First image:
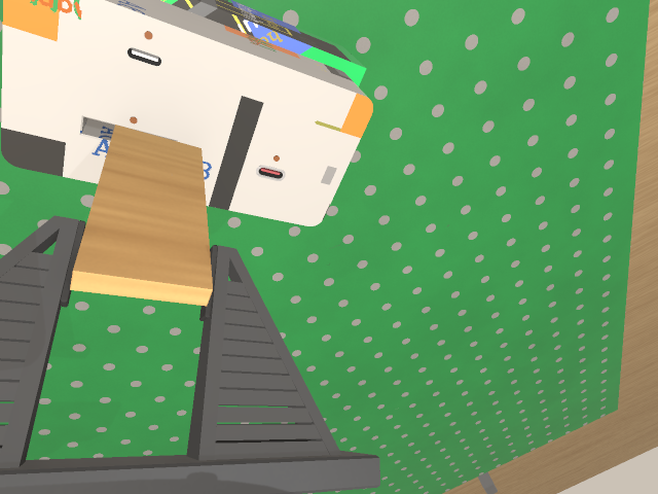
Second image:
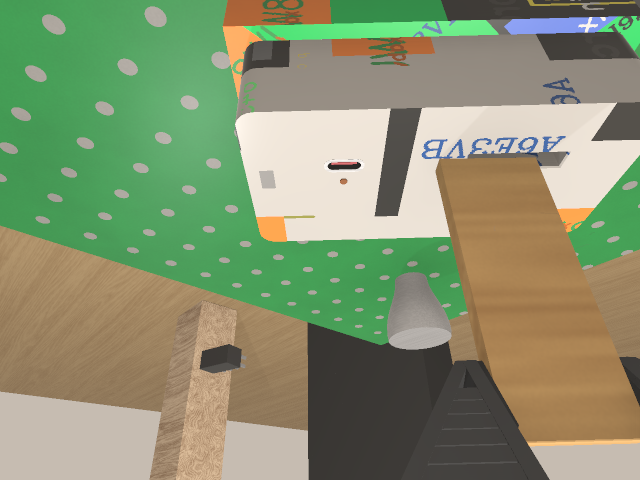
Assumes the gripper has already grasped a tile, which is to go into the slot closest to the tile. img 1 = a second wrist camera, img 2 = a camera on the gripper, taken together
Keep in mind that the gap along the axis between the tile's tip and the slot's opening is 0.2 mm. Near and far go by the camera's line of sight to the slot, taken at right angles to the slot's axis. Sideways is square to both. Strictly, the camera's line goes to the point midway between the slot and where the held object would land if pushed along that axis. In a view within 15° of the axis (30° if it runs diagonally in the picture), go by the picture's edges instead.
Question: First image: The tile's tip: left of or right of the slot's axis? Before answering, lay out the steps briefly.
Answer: Tip at (158, 143), slot at (130, 137)
Gap along the axis ≈ 0.2 mm
Pushed straight in, it lands at (158, 143)
Its miss has a component of 28.8 px right
Scale that way ≈ 3.68 px/mm
Offset = 28.8 / 3.68 = 7.8 mm
So: right
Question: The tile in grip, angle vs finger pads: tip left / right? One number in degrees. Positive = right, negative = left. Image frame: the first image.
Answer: 0
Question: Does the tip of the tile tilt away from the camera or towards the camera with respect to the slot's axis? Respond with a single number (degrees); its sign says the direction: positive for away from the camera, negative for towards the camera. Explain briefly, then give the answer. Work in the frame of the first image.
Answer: If it were straight, the tile would be seen about 25° from end-on
It's seen about 25° from end-on
Its rear end leans 25 - 25 = 0°
So: 0
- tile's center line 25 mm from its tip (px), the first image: (154, 184)
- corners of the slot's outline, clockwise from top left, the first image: (83, 117), (176, 141), (172, 156), (81, 134)
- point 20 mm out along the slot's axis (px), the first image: (123, 169)
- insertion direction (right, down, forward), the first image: [-0.26, -0.60, 0.75]
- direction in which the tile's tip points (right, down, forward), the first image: [-0.26, -0.60, 0.75]
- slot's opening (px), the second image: (515, 161)
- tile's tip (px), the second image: (484, 163)
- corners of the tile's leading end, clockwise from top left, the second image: (439, 158), (535, 156), (527, 169), (435, 170)
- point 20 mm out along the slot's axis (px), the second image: (539, 224)
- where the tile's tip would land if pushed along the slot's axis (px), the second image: (484, 163)
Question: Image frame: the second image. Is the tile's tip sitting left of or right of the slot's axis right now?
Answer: left
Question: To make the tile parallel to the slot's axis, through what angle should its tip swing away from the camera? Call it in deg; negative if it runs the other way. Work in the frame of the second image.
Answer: 0
